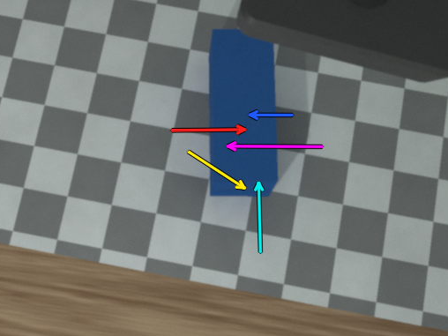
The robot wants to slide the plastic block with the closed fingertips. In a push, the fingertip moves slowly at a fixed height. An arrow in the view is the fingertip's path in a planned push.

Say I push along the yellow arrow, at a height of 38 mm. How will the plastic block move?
It slides, and turns counterclockwise by about 20° (seen from above).
